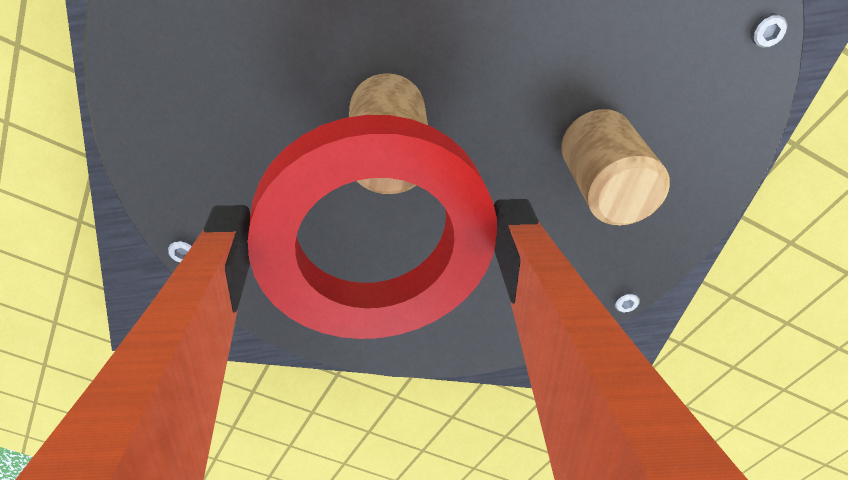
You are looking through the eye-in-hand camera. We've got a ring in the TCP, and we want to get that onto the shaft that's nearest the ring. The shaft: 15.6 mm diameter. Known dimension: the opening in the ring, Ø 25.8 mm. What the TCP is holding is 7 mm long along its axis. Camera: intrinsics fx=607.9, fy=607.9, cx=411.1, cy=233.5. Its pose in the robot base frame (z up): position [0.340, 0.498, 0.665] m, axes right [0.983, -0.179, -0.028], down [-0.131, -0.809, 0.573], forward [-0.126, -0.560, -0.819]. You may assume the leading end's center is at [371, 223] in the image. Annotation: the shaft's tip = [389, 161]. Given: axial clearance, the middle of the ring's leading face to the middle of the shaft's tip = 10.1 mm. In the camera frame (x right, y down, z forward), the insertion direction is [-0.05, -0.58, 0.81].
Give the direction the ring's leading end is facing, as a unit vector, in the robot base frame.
[-0.18, 0.03, -0.98]
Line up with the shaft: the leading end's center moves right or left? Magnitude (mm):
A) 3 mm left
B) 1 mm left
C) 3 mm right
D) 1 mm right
C
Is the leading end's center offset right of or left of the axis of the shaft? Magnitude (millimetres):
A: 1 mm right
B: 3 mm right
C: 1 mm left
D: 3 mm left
D
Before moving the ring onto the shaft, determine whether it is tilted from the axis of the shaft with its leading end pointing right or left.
Left
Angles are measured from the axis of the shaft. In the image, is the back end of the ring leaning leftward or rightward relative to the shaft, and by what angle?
Rightward, 6°
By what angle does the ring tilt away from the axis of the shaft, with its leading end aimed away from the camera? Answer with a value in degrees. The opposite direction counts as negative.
+1
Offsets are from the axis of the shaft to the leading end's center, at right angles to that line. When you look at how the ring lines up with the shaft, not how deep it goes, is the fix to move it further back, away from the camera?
No
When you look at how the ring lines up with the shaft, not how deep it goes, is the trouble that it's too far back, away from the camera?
Yes
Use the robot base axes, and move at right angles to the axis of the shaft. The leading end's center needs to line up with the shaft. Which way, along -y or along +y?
+y
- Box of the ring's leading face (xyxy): [251, 113, 485, 312]
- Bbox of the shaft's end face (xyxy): [354, 130, 424, 191]
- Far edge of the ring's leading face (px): [374, 311]
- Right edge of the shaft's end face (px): [424, 161]
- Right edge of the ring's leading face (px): [485, 215]
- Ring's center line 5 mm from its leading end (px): [374, 240]
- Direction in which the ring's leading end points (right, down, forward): [-0.15, -0.56, 0.81]
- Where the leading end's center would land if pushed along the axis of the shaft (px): [372, 192]
